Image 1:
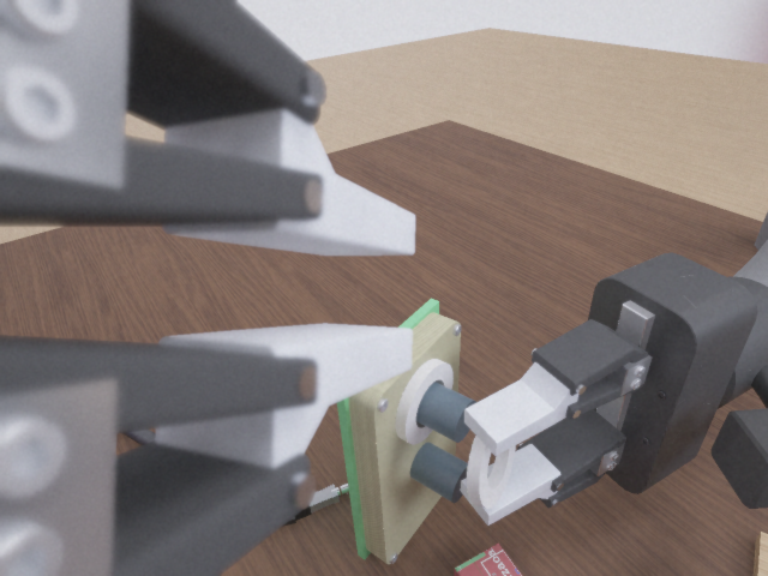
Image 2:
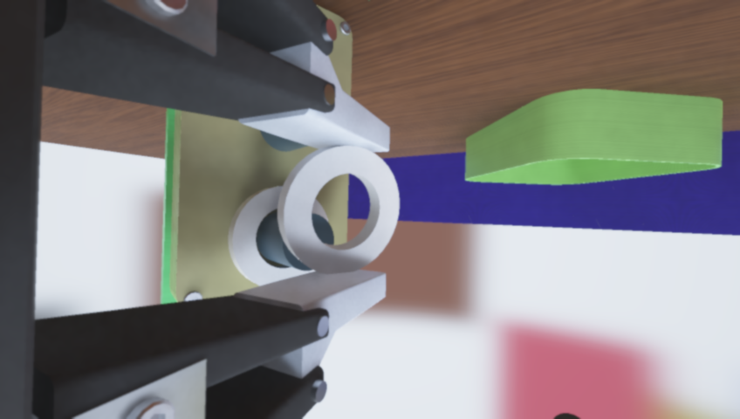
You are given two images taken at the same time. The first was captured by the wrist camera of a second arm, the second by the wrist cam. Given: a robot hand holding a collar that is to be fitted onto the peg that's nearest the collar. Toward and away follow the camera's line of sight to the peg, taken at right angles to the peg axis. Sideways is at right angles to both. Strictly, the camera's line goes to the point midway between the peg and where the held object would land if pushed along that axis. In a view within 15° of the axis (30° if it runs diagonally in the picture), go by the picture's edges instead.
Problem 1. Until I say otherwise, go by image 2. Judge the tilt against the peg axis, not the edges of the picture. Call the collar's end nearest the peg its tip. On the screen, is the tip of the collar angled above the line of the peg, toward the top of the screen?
Yes
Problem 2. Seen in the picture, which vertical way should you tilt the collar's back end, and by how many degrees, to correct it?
Up, 10.7°
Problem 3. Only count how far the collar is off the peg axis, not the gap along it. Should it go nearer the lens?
Yes
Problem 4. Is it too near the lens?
No
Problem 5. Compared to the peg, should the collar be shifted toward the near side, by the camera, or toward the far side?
Toward the near side, 2 mm.
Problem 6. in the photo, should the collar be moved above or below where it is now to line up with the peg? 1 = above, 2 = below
2
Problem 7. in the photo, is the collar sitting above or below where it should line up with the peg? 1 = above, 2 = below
1
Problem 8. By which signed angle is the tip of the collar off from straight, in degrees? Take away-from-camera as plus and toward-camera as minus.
+4.1°
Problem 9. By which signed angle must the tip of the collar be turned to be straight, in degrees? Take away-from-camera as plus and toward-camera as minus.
-4.1°
